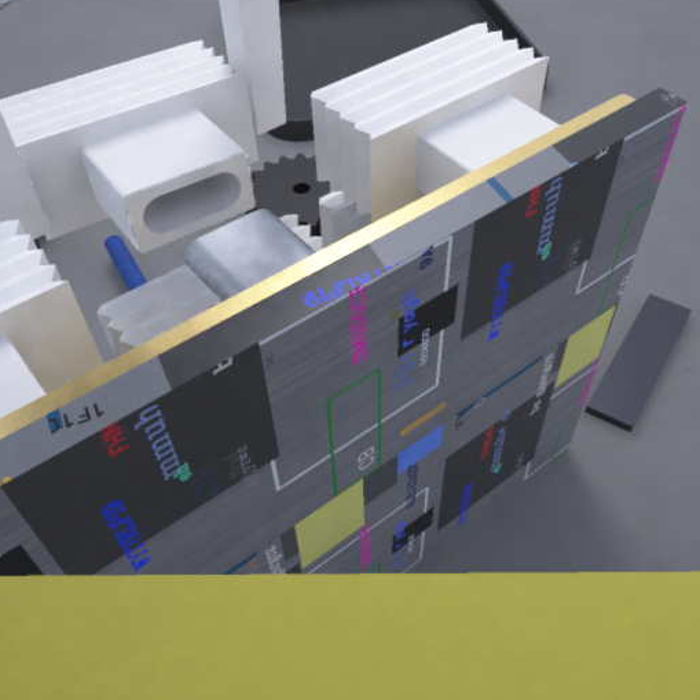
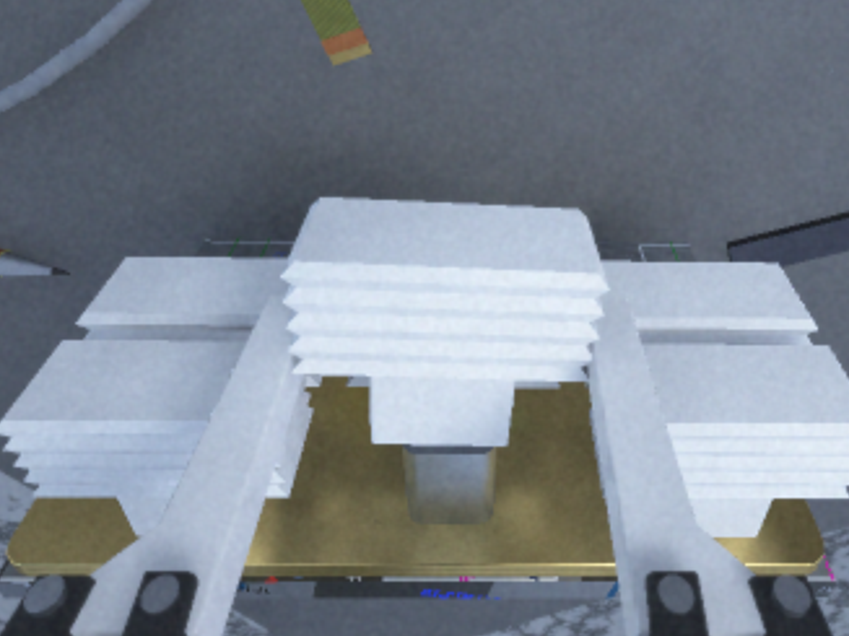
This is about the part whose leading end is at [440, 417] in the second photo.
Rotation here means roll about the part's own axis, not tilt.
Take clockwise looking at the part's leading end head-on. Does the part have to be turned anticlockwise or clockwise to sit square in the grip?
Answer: anticlockwise
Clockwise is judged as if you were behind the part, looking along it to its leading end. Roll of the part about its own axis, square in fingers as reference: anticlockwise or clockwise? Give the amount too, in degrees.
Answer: anticlockwise, 2°
